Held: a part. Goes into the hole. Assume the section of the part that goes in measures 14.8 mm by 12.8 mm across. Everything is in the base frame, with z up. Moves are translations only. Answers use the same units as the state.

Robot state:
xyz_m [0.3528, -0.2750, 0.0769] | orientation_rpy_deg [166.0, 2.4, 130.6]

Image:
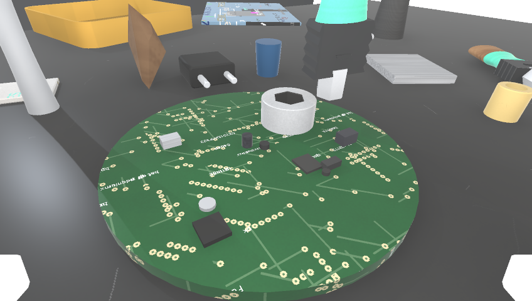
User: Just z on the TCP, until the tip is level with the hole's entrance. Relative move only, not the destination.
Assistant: [0.0000, 0.0000, -0.0006]

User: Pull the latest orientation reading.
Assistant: [166.0, 2.4, 130.6]
